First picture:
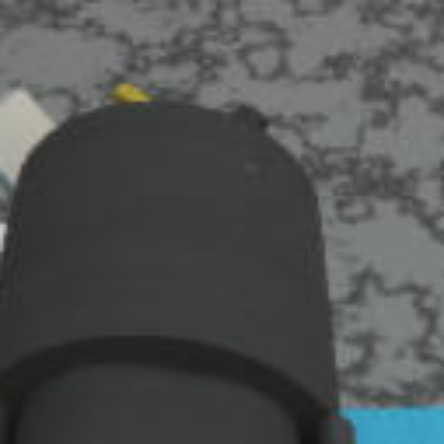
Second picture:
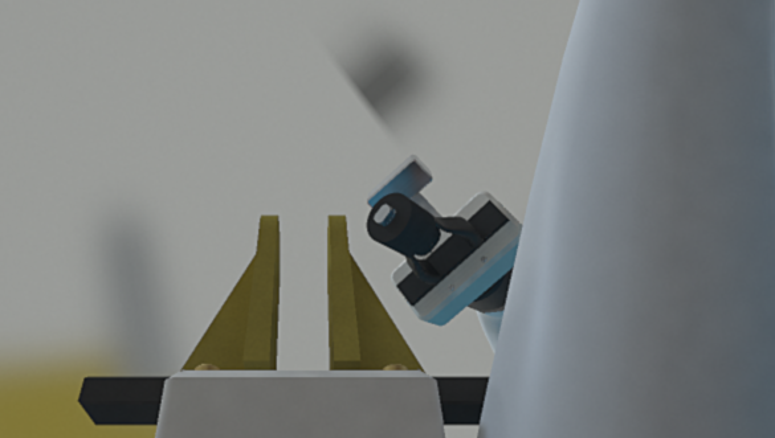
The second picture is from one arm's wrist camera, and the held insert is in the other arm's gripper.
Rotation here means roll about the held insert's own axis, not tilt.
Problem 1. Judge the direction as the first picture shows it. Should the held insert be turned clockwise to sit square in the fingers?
no

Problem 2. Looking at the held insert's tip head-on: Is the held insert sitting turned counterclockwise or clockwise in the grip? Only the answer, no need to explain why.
counterclockwise
